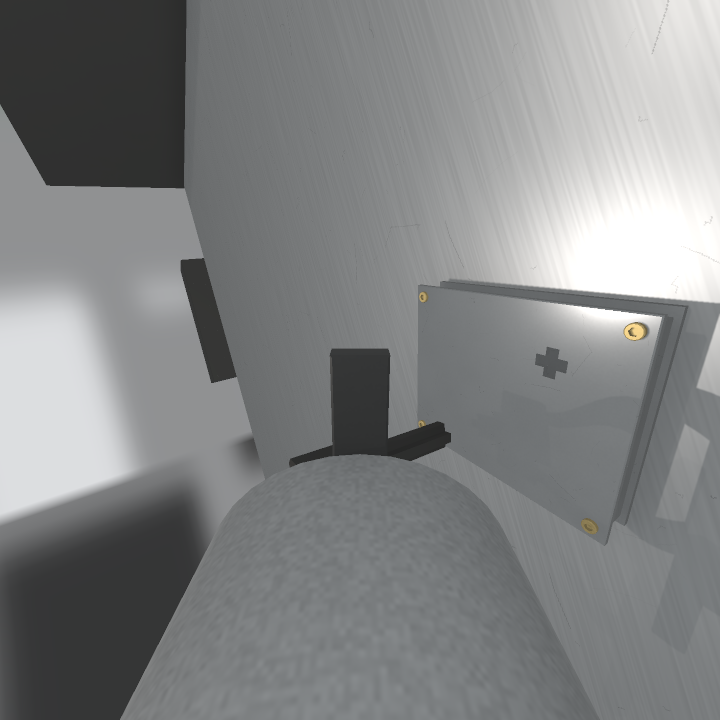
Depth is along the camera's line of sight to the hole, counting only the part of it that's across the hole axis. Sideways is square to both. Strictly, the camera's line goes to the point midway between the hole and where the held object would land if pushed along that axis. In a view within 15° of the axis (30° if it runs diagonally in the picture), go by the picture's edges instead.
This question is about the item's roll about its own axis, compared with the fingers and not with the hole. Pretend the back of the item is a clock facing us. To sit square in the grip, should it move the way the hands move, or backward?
It should move the way the hands move, 9.9°.

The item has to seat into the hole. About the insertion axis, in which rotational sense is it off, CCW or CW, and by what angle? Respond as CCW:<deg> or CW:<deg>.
CCW:9.9

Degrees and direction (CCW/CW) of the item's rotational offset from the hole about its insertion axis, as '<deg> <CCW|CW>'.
9.9 CCW

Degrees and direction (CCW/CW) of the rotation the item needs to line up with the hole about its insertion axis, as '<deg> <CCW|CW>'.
9.9 CW

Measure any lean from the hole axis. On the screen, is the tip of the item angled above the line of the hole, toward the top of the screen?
No

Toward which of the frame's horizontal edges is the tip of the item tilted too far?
Toward the bottom edge

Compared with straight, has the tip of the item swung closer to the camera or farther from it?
farther

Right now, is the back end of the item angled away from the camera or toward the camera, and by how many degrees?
Toward the camera, 1.8 degrees

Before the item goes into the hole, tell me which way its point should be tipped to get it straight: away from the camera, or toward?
Toward

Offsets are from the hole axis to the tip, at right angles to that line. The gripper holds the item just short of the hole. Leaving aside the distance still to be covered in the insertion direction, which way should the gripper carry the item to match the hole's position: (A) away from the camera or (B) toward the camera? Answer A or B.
B

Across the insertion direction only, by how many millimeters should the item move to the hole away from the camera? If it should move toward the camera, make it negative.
-52 mm

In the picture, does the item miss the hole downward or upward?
It misses downward in the picture.
